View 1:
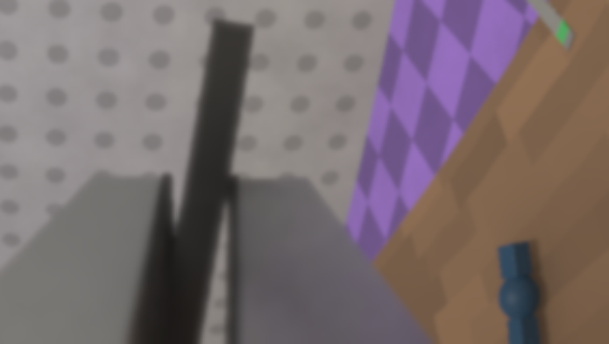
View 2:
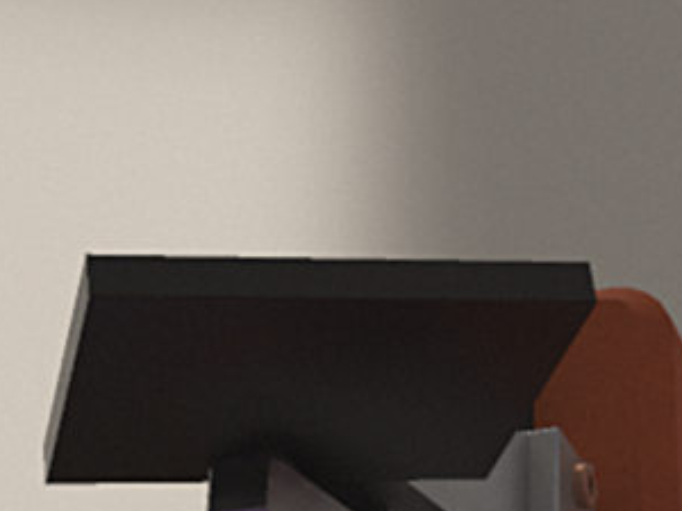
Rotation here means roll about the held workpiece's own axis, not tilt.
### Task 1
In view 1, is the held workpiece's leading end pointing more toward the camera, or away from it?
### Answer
Away
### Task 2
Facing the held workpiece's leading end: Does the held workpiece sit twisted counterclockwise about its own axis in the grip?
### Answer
Yes
